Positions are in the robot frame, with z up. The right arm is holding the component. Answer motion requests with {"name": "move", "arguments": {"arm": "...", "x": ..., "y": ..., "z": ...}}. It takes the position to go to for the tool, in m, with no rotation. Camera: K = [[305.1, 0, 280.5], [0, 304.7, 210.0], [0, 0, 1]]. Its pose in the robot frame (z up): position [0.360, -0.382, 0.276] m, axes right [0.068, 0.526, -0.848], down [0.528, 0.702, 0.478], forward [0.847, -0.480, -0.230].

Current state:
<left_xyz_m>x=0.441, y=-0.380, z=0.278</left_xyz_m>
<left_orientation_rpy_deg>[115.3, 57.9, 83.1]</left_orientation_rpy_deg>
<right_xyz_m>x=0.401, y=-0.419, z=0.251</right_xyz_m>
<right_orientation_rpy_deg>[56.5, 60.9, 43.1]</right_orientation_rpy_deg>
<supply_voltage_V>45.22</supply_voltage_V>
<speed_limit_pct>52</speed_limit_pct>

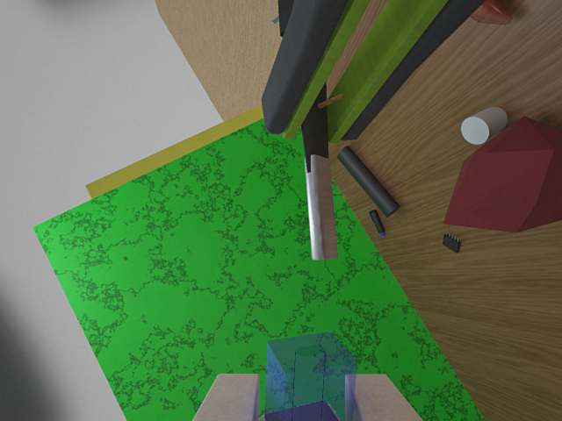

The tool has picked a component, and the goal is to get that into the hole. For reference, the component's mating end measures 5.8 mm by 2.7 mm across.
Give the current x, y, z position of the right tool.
x=0.401, y=-0.419, z=0.251
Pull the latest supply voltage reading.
45.22 V
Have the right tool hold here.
{"name": "move", "arguments": {"arm": "right", "x": 0.401, "y": -0.419, "z": 0.251}}
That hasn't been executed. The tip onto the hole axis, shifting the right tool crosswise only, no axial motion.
{"name": "move", "arguments": {"arm": "right", "x": 0.403, "y": -0.421, "z": 0.251}}
